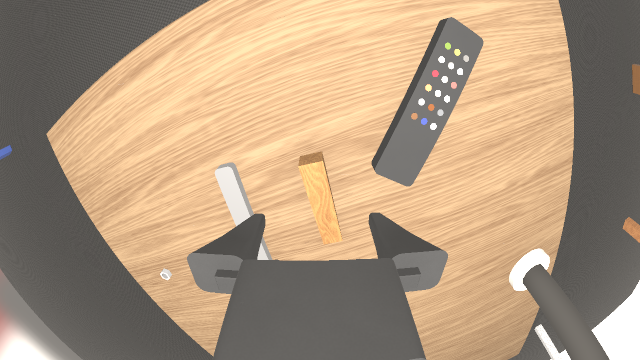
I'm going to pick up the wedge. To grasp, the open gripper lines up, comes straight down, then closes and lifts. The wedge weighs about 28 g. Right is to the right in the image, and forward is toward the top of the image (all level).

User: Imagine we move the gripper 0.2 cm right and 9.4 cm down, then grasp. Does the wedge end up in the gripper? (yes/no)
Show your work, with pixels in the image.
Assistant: Open fingertips: (284, 165) and (353, 164)
Their height above the table: 3.5 cm
Way in: clear.
Between the pads: nothing. They close 0.5 cm short of it.
Answer: no

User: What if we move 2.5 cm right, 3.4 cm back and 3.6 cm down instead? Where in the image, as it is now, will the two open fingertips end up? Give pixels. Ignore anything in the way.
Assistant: (308, 230) and (387, 228)

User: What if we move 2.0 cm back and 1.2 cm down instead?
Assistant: (270, 233) and (363, 232)

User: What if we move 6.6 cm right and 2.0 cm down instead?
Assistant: (366, 203) and (449, 200)

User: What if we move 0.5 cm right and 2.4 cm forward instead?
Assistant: (269, 185) and (380, 183)
